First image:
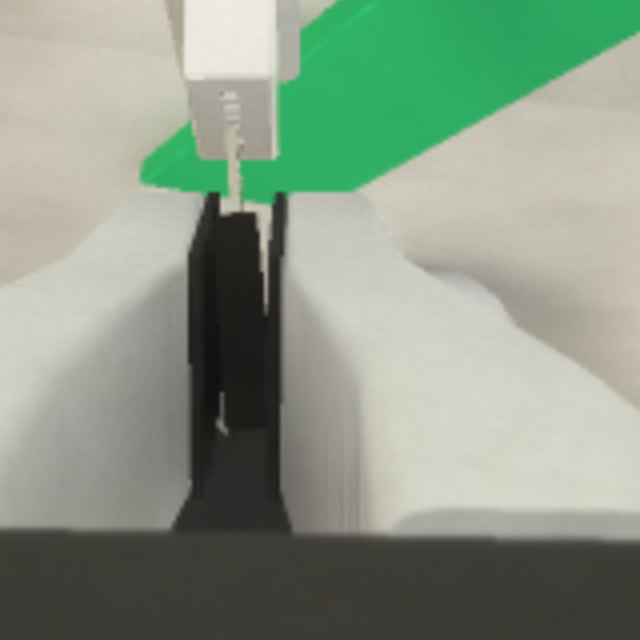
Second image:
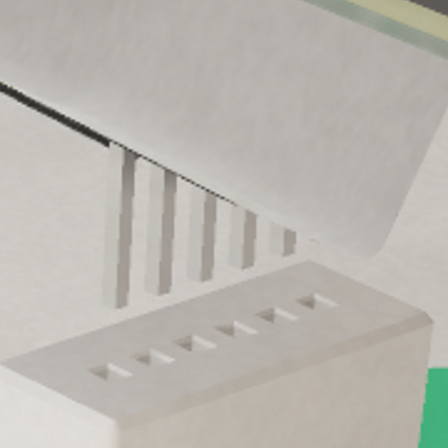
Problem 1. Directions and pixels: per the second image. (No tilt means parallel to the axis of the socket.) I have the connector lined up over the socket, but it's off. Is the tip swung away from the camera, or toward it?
Toward the camera.
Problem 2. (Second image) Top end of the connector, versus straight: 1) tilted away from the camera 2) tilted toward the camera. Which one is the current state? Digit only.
1
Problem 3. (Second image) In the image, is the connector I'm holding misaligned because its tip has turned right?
Yes
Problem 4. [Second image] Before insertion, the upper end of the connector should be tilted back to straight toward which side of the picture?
Right
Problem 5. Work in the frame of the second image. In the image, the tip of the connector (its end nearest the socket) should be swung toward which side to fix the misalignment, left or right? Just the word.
left
